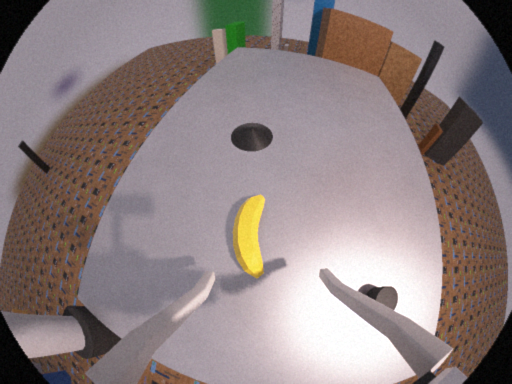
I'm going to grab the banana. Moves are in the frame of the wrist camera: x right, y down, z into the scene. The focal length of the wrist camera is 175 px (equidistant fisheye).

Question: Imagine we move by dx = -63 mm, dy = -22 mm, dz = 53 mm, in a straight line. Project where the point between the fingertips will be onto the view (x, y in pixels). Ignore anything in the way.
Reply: (209, 236)

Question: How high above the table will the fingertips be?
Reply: 9 mm

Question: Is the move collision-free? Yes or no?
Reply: No
